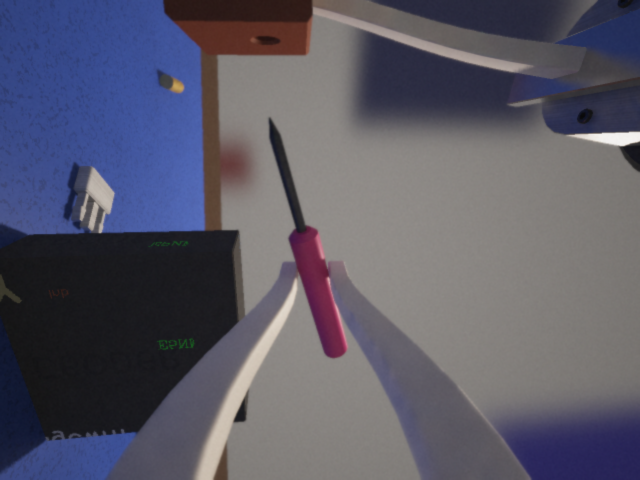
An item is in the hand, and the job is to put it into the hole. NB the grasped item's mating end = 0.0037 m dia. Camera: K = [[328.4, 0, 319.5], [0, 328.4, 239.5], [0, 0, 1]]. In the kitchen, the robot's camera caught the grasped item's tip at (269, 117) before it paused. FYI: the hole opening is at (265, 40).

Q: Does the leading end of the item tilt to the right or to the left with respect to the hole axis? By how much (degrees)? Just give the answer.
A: 14 degrees left

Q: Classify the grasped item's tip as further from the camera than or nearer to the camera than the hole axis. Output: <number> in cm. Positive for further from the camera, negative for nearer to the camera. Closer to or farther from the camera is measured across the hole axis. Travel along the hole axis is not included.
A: 0.04

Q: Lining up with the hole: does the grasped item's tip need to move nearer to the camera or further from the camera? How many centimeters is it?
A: 0.04 cm nearer

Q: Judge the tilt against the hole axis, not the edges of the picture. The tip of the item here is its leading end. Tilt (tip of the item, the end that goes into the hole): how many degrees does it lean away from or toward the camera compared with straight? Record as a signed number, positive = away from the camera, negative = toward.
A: -13°

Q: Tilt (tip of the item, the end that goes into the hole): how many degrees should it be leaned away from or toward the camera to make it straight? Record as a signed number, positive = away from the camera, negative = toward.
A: 13°
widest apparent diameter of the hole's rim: 24 px
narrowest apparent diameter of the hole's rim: 7 px
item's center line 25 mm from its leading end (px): (292, 196)
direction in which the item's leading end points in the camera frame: [-0.21, -0.83, -0.51]
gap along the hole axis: 1.94 cm
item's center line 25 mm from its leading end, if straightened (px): (273, 203)
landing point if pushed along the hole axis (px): (265, 41)
